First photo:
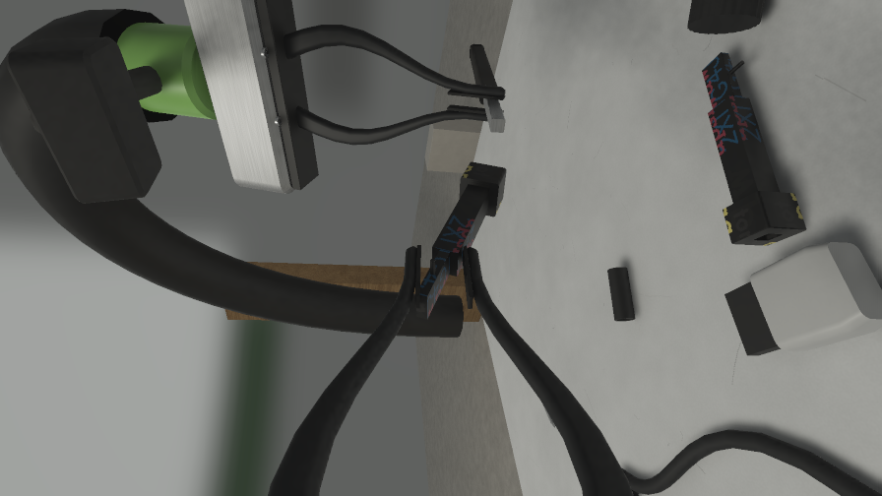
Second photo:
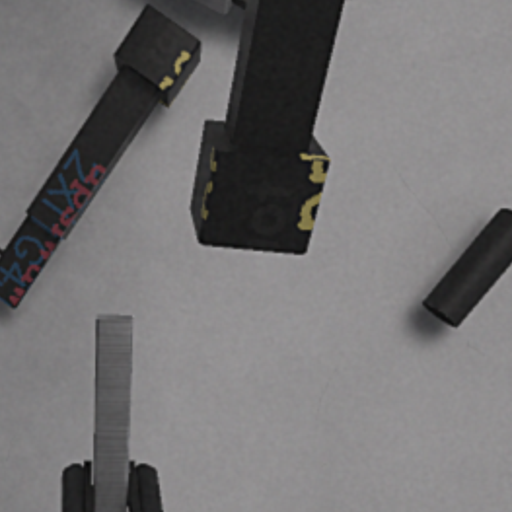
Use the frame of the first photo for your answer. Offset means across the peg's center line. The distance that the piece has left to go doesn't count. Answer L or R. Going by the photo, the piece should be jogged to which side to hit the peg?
R

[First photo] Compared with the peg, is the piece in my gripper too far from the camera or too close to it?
It's too far from the camera.

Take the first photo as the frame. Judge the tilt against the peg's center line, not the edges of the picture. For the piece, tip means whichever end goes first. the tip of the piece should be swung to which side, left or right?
left

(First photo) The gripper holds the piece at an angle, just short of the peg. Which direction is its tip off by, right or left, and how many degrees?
Right, 20 degrees

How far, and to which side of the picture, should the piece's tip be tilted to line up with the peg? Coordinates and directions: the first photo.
20° to the left
